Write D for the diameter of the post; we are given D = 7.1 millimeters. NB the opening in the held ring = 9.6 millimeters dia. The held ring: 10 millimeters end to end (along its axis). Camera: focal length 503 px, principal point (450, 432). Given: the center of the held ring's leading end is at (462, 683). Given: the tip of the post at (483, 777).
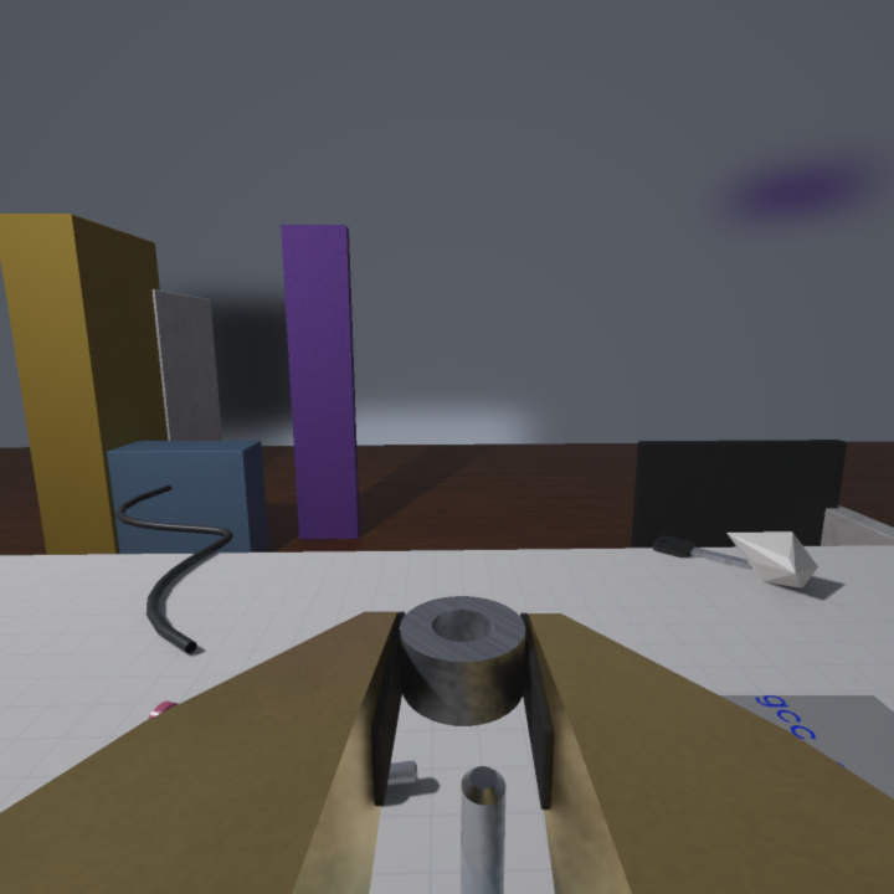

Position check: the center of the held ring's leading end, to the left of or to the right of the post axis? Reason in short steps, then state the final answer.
Lower end at (462, 683), post at (483, 777)
Gap along the axis ≈ 14.4 mm
Pushed straight on, it lands at (462, 762)
Its miss has a component of 21.4 px left
Scale that way ≈ 6.21 px/mm
Offset = 21.4 / 6.21 = 3.4 mm
Answer: left

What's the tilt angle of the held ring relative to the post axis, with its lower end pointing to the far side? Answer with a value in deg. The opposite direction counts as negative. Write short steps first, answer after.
If it were straight, the held ring would be seen about 53° from end-on
It's seen about 55° from end-on
Its top leans 55 - 53 = 2° to the far side, so its lower end points to the near side
Answer: -2

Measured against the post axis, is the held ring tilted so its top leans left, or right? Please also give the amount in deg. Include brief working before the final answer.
Lower end at (462, 683)
10 mm back along its center line: (462, 625)
If it were straight, that would be at (462, 626)
The difference has a component of 0.1 px left
At about 6.42 px/mm, that's 0.1 / 6.42 = 0.0 mm
Its top leans asin(0.0 / 10) = 0° that way
Answer: 0°

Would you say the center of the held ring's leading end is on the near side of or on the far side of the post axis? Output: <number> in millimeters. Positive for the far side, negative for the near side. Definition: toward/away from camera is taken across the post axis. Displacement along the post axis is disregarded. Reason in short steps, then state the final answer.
Lower end at (462, 683), post at (483, 777)
Gap along the axis ≈ 14.4 mm
Pushed straight on, it lands at (462, 762)
Its miss has a component of 14.5 px to the far side
Scale that way ≈ 5.21 px/mm
Offset = 14.5 / 5.21 = 2.8 mm
Answer: 2.8

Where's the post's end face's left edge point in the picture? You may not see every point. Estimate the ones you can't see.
(469, 776)

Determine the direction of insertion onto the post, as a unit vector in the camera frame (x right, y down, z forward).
[0.00, 0.98, 0.18]

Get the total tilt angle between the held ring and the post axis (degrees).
2
